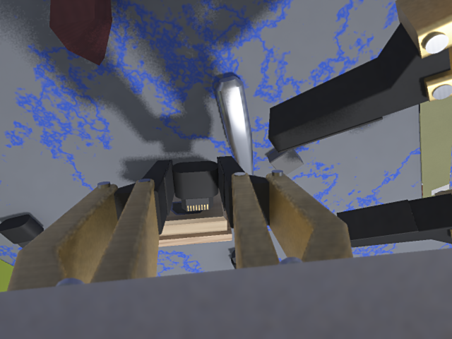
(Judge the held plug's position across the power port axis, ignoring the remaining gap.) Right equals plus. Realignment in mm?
-6 mm
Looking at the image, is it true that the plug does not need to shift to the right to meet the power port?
Yes
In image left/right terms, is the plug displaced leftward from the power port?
No
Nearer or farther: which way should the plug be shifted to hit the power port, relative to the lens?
Farther
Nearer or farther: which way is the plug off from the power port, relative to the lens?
Nearer
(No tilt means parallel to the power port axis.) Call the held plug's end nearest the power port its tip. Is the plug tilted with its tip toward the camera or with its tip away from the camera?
It's tilted 11° with its tip toward the camera.
